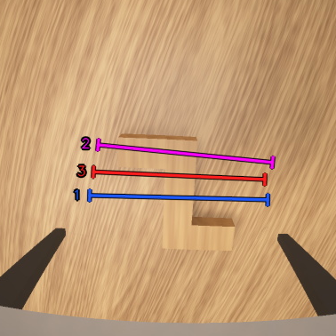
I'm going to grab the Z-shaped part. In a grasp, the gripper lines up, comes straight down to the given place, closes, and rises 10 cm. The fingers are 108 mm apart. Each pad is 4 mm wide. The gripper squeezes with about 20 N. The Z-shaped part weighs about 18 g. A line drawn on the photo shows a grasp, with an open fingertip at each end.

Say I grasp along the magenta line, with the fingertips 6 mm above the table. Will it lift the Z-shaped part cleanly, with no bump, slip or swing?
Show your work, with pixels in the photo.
Open fingertips: (98, 144) and (272, 162)
Way in: clear.
The fingers overlap it by 7 mm from their tips.
Width at the pads: 46 mm
Once gripped, the pads press on it about 5° from head-on.
Weight: about 18 g
Center of mass: (178, 194), 31 mm horizontally from the middle of where it's gripped
The pads can hold that.
Answer: Yes.
